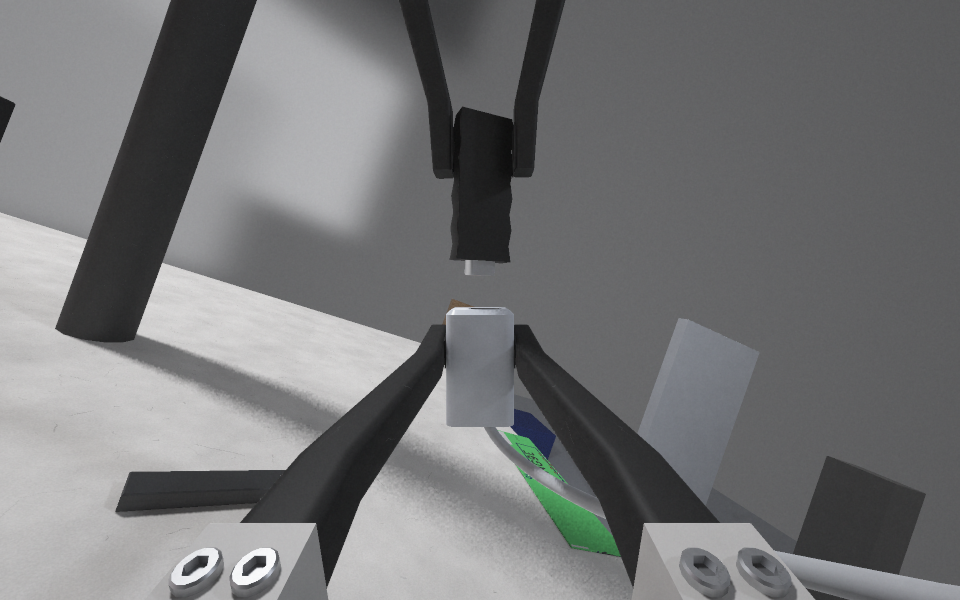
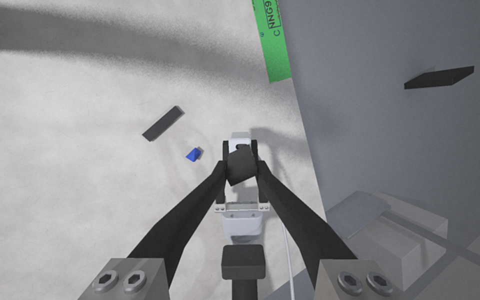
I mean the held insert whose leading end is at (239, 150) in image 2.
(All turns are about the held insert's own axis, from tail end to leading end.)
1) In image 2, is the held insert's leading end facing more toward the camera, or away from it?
Away
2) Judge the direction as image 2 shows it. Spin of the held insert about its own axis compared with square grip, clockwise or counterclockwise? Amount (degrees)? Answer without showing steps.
Counterclockwise, 25.3°
